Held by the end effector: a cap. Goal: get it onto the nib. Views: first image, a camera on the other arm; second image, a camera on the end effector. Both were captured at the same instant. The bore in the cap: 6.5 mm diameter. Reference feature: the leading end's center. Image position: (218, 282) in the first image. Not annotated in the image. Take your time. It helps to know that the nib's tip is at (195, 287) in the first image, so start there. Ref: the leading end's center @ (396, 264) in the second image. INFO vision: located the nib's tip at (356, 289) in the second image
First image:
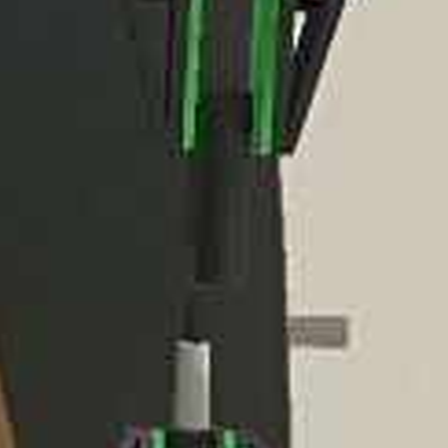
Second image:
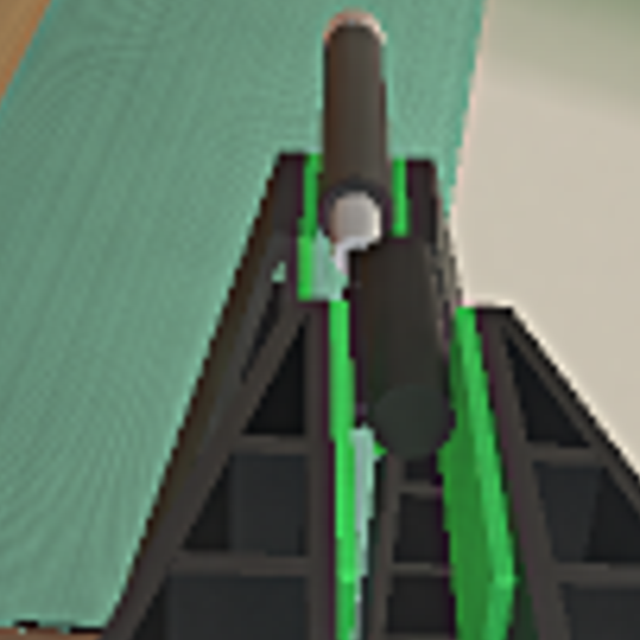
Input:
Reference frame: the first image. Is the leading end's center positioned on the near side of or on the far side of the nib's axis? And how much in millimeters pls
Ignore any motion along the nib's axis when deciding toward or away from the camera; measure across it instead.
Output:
4.0 mm to the far side
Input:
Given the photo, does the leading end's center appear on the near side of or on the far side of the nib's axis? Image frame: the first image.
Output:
far side
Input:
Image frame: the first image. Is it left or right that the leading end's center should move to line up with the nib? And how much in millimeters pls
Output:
4.0 mm left
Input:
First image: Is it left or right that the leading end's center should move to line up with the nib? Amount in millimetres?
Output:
4.0 mm left
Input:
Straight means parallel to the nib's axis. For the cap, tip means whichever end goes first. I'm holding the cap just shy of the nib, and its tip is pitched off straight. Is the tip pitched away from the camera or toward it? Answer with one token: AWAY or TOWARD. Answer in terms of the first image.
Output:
AWAY
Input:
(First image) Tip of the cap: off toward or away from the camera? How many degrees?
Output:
Away, 4.9°
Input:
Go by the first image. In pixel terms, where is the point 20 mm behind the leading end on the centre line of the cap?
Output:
(225, 167)
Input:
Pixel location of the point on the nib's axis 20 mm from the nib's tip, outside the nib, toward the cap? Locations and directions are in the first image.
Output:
(198, 170)
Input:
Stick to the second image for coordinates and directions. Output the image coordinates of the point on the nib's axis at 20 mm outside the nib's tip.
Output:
(357, 363)
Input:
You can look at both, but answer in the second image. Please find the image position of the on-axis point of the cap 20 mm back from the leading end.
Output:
(405, 353)
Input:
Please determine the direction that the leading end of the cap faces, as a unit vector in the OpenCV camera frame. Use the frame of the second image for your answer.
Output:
[0.03, -0.49, 0.87]
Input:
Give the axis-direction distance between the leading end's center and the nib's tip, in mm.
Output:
0.9
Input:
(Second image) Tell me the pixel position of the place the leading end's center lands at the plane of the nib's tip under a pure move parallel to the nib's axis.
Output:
(396, 261)
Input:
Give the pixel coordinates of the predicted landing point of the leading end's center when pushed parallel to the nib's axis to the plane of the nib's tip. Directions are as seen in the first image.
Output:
(218, 287)
